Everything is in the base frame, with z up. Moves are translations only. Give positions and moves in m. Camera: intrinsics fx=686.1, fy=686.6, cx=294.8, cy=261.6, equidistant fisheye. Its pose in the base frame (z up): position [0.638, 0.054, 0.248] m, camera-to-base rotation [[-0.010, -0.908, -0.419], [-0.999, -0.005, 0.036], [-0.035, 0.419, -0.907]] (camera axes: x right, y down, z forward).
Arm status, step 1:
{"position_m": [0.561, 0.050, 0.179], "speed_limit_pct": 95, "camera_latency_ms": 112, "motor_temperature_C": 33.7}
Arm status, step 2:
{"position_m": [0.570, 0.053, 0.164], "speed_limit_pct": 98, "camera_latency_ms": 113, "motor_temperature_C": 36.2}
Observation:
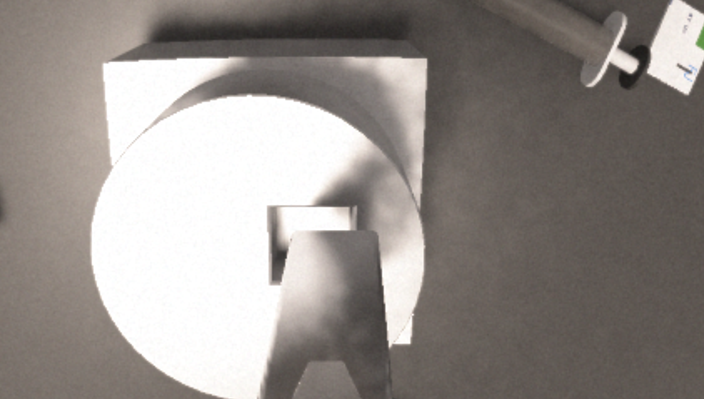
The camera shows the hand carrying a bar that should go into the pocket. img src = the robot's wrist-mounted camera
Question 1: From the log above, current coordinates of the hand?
[0.570, 0.053, 0.164]

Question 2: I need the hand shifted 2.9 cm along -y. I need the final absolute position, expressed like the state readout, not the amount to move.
[0.570, 0.024, 0.164]

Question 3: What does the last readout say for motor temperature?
36.2 C

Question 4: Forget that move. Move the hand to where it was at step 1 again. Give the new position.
[0.561, 0.050, 0.179]
